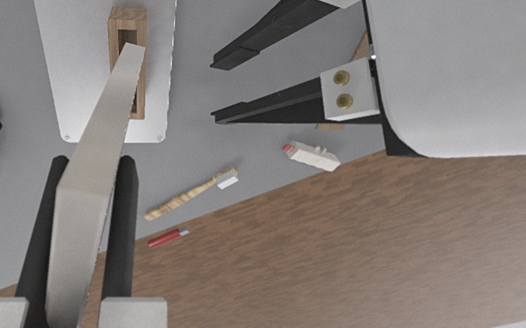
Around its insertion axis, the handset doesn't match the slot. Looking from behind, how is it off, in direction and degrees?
Clockwise by 11°
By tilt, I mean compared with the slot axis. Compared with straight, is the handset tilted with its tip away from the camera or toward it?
It's tilted with its tip away from the camera.
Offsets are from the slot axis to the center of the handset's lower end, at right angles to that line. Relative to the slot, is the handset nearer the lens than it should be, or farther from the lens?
Nearer
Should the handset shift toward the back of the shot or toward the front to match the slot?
Toward the back
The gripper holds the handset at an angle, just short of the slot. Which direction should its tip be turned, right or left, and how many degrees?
Left, 5 degrees
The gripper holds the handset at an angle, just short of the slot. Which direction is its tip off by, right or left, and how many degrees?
Right, 5 degrees
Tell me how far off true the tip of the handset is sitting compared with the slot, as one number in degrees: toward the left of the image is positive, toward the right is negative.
-5°
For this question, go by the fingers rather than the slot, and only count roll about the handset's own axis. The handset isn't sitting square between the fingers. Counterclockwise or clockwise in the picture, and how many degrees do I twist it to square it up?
Counterclockwise, 15°
